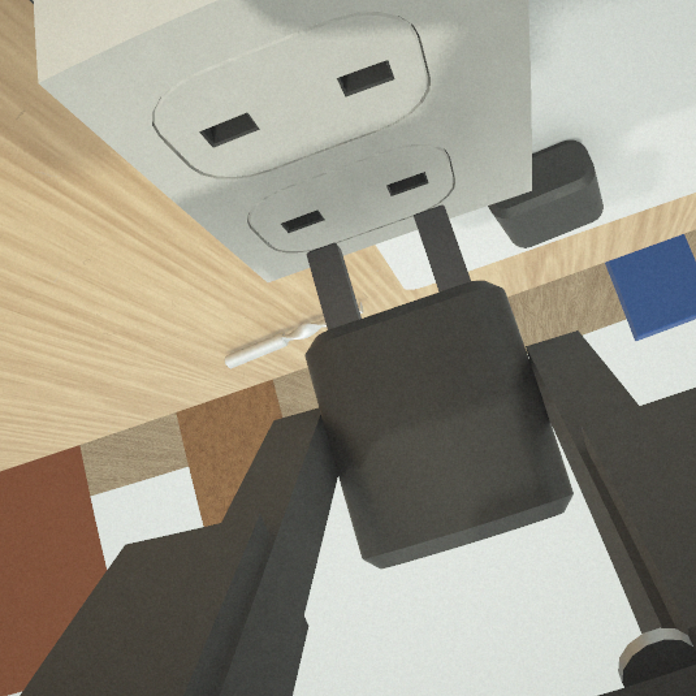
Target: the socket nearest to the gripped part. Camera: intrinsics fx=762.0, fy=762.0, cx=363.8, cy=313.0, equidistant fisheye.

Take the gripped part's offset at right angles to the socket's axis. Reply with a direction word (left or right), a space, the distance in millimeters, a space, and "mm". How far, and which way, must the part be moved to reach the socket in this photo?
left 2.3 mm
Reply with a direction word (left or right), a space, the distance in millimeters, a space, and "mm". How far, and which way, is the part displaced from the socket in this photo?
right 2.3 mm
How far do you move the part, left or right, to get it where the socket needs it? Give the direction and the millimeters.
2.3 mm left
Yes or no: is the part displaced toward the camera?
No
